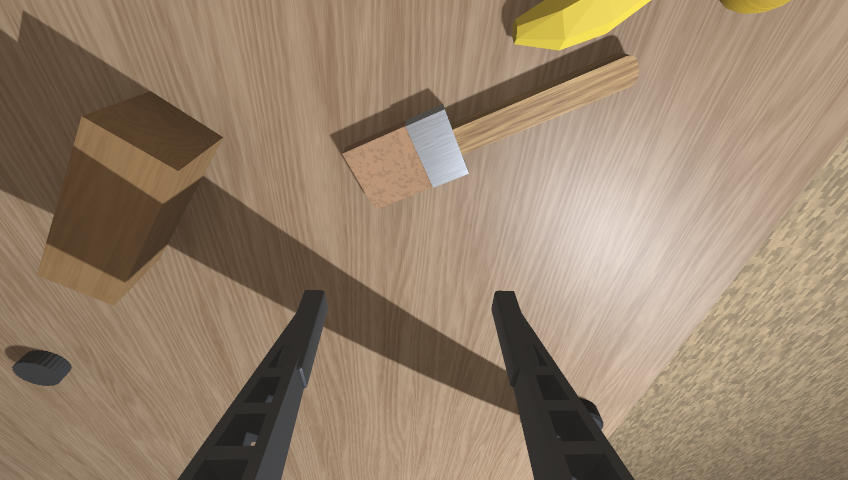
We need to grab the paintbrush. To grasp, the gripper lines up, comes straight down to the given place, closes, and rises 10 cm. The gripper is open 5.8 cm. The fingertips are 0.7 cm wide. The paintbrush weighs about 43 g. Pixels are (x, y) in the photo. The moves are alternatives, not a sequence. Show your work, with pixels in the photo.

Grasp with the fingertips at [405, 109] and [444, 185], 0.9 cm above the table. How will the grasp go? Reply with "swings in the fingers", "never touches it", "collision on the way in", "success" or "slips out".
Way in: clear.
The fingers overlap it by 0.4 cm from their tips.
Width at the pads: 4.6 cm
Once gripped, the pads press on it head-on.
Weight: about 43 g
Center of mass: [458, 138], 2.2 cm horizontally from the middle of where it's gripped
The pads can hold that.
Answer: success

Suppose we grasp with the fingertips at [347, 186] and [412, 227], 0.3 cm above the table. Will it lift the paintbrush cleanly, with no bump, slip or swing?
Way in: clear.
The fingers overlap it by 0.9 cm from their tips.
They only catch its edge, so the first finger pushes it aside.
Answer: No

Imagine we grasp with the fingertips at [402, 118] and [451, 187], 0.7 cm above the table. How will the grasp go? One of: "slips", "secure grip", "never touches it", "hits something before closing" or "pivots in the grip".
Way in: clear.
The fingers overlap it by 0.6 cm from their tips.
Width at the pads: 4.7 cm
Once gripped, the pads press on it about 10° from head-on.
Weight: about 43 g
Center of mass: [458, 138], 2.4 cm horizontally from the middle of where it's gripped
The pads can hold that.
Answer: secure grip
